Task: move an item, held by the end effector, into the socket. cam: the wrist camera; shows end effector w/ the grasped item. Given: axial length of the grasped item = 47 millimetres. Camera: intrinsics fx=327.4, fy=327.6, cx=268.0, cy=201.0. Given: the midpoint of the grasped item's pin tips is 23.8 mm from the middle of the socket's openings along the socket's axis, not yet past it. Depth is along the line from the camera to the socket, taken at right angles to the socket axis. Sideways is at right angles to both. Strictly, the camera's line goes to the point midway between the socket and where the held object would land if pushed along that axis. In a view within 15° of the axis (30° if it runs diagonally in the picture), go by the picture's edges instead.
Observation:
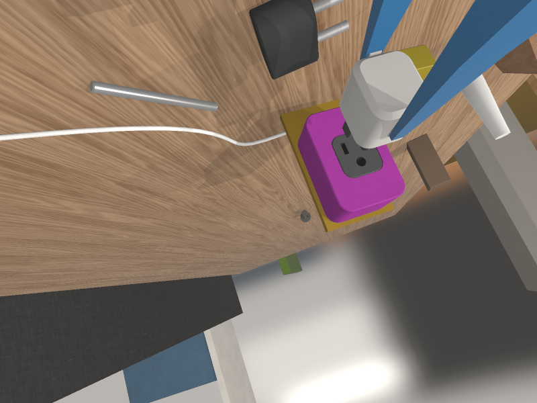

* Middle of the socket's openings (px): (357, 153)
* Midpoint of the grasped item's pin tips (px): (360, 137)
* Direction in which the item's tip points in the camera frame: [-0.02, 0.30, 0.96]
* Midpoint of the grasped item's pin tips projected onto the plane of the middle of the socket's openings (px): (345, 156)
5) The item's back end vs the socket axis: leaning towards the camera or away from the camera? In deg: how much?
Towards, 3°
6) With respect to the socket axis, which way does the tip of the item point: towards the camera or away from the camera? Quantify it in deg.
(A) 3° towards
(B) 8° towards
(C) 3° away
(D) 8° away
C
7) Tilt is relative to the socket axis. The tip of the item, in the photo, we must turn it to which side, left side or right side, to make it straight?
left
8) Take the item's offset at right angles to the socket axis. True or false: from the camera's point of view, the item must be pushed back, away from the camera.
True
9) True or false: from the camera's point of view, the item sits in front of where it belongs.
True
